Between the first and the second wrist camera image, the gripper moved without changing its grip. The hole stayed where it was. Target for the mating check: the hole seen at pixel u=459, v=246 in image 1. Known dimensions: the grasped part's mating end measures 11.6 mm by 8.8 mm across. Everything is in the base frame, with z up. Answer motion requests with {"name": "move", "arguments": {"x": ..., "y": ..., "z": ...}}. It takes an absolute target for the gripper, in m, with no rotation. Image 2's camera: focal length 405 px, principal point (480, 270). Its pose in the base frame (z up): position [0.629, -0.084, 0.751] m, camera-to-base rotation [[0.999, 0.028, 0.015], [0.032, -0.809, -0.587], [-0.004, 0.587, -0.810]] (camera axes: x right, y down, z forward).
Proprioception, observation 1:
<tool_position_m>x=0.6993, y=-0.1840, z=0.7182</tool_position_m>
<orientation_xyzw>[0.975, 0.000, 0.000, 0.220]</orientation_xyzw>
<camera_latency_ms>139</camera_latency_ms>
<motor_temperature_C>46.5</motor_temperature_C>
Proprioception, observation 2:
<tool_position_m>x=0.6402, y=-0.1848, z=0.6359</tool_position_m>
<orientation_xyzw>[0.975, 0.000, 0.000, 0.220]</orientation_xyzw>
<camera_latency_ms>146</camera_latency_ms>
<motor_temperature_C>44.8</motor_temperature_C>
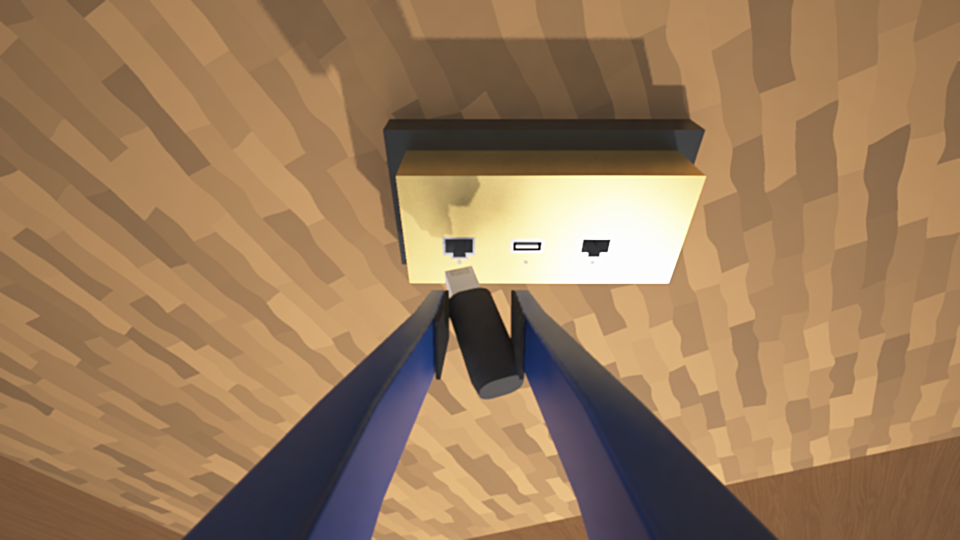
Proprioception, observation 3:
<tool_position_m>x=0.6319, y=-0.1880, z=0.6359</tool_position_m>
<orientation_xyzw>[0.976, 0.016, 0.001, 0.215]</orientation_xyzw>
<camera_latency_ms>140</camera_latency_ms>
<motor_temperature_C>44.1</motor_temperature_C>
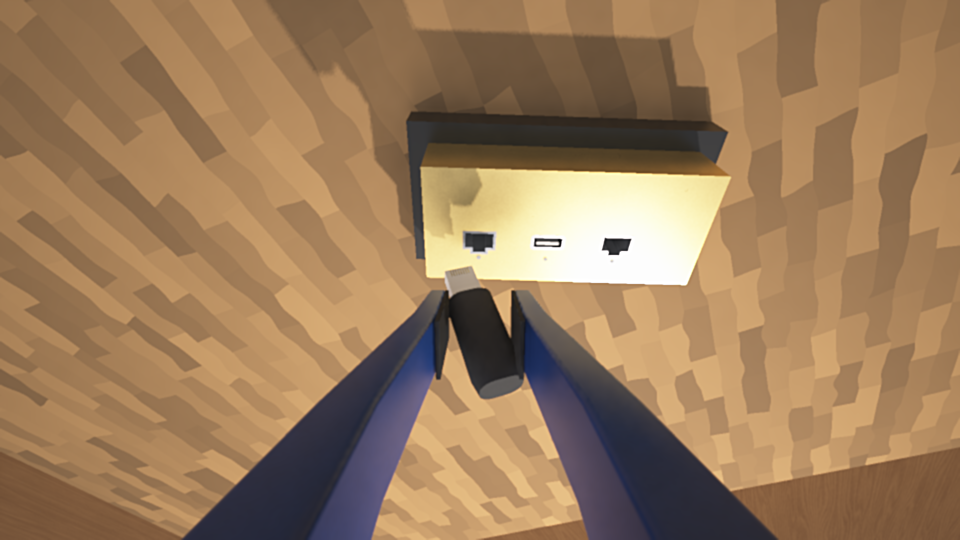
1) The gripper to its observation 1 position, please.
{"name": "move", "arguments": {"x": 0.6993, "y": -0.1840, "z": 0.7182}}
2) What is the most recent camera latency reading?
140 ms
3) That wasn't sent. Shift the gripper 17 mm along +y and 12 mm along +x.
{"name": "move", "arguments": {"x": 0.6439, "y": -0.1710, "z": 0.6359}}
